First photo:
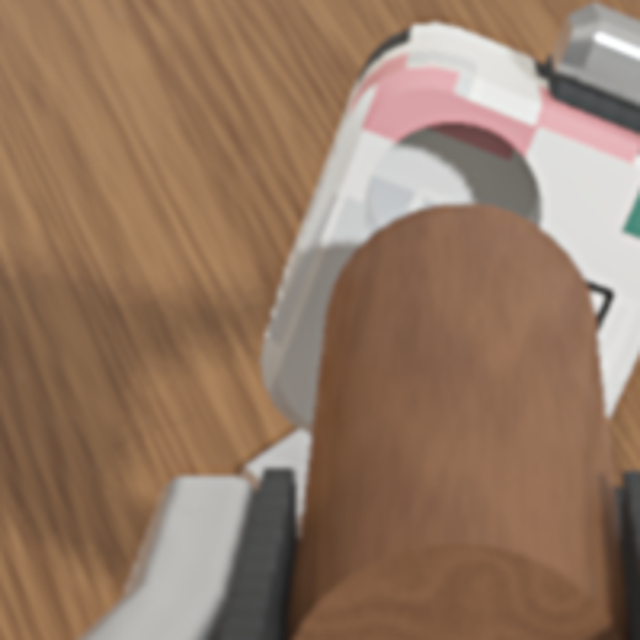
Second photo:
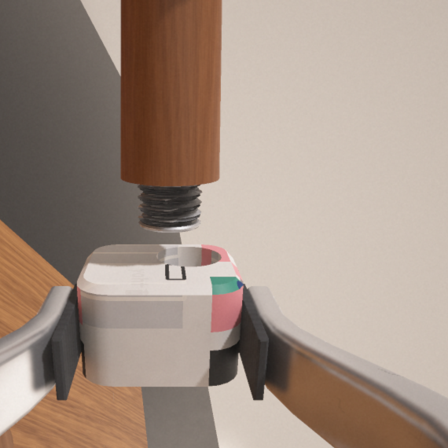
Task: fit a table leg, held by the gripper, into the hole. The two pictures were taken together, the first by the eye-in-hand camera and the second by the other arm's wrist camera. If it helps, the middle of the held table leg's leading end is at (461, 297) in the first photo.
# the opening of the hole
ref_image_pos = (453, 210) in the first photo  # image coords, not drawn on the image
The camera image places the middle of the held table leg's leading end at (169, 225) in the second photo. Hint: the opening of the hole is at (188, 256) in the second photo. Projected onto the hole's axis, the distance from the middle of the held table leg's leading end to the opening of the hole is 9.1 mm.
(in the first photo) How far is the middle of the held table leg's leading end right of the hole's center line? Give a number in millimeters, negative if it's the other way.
+1
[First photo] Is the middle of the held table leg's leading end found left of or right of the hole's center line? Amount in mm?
Right, 1 mm
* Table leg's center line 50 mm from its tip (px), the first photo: (459, 506)
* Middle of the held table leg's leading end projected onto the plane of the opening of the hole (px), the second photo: (169, 259)
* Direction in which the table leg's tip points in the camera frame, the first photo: [0.00, -0.39, 0.92]
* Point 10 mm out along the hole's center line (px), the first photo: (452, 238)
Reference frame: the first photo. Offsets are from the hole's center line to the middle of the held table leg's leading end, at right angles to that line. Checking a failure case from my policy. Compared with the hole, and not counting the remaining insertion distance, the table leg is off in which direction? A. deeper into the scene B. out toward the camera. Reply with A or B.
A
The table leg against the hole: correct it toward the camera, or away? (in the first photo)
toward the camera
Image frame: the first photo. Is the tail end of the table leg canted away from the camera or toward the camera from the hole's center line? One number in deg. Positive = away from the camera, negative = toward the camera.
0.0
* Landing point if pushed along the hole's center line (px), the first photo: (461, 270)
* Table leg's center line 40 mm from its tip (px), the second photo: (170, 48)
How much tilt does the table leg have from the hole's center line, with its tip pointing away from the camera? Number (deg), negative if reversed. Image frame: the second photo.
0.0
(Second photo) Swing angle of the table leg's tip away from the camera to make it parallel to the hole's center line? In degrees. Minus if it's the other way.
0.0
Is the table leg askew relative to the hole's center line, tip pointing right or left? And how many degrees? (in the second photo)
0.0°
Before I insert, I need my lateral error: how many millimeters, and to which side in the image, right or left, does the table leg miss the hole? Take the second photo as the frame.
5 mm, left
